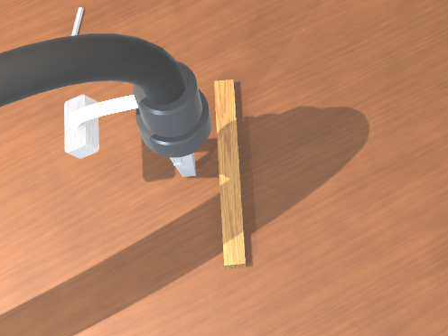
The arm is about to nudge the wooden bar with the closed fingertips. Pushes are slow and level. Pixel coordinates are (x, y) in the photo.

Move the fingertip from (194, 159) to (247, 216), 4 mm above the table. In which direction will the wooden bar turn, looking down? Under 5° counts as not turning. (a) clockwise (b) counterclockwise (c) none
b
